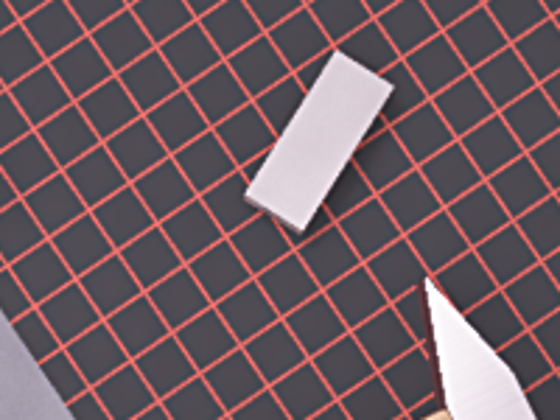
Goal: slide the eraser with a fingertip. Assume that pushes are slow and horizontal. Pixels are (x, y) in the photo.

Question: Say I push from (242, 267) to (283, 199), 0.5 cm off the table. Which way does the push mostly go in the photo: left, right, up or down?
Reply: up

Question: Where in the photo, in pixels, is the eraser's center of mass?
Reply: (318, 143)

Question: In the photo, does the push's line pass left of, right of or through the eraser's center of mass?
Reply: Through it

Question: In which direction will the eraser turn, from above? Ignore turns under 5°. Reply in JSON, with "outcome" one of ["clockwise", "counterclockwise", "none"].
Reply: {"outcome": "none"}
